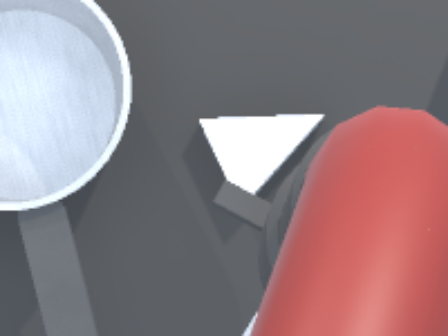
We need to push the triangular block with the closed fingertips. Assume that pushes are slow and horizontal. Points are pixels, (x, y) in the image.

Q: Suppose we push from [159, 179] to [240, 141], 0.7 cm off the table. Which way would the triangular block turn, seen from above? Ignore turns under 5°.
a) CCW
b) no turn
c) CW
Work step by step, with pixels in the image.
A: In the image, it goes mostly right.
The center of mass is at [254, 148].
The push's line passes above the center of mass.
Pushing right, above the center of mass, turns it clockwise.
Answer: c
